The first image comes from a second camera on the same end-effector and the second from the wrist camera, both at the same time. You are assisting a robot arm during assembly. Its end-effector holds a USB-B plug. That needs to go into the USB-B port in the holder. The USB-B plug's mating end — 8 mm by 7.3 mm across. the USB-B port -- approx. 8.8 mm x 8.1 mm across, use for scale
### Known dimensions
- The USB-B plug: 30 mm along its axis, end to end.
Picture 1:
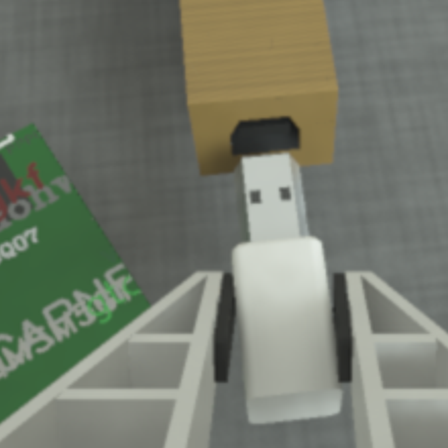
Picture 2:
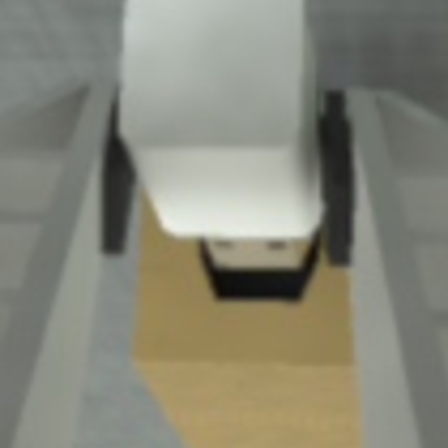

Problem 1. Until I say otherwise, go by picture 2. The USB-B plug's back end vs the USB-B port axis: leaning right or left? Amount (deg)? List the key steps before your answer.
Tip at (259, 216)
20 mm back along its center line: (229, 121)
If it were straight, that would be at (230, 115)
The difference has a component of 2.1 px left
At about 16.63 px/mm, that's 2.1 / 16.63 = 0.1 mm
Its back end leans asin(0.1 / 20) = 0° that way
Answer: 0 deg
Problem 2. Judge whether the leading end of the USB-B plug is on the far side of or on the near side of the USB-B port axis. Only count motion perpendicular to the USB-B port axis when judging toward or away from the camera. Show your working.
Picture 2: tip at (259, 216), USB-B port at (259, 246)
Picture 1: tip at (266, 169), USB-B port at (265, 135)
Let g be the gap along the axis, d the offset away from picture 2's camera, and s the offset to the right in picture 2
s ≈ 0.6 mm
In picture 2 it looks 2.0 mm out along the axis: 0.3 g + 0.96 d - 0.01 s = 2.0
In picture 1 it looks 4.1 mm out along the axis: 0.85 g + 0.51 d + 0.14 s = 4.1
Solving: g = 4.3 mm, d = 0.8 mm
Answer: Far side
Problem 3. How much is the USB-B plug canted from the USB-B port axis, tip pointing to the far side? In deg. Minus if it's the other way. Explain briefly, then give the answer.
If it were straight, the USB-B plug would be seen about 18° from end-on
It's seen about 17° from end-on
Its back end leans 18 - 17 = 1° to the near side, so its tip points to the far side
Answer: 1
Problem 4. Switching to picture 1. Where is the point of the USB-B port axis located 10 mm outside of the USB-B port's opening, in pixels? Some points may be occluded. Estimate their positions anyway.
(273, 206)
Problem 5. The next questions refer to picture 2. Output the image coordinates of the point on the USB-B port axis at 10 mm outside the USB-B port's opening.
(246, 203)
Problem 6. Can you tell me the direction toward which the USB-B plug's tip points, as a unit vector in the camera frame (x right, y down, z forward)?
[0.18, 0.36, 0.92]
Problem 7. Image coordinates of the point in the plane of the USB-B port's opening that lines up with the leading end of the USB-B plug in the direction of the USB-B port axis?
(264, 234)
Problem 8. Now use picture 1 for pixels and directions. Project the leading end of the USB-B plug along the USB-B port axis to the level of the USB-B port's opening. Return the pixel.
(262, 140)
